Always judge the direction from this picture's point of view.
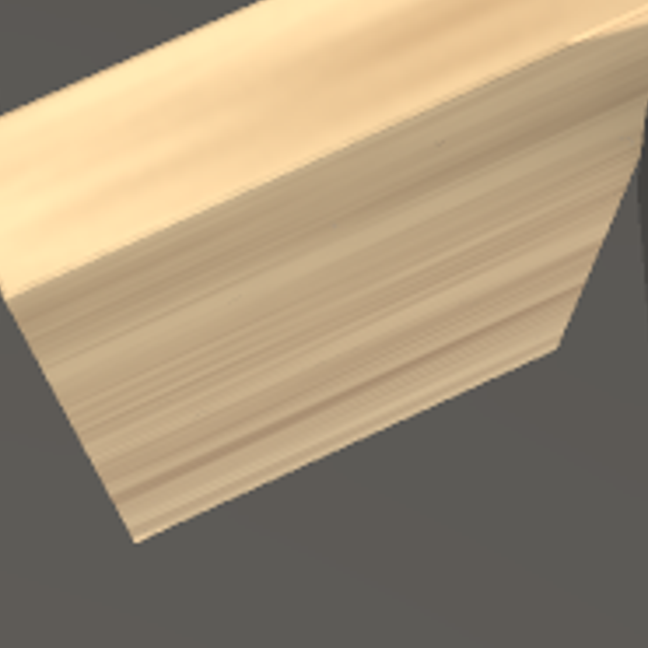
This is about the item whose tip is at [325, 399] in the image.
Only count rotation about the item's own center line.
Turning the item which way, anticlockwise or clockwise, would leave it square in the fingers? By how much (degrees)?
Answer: clockwise, 25 degrees
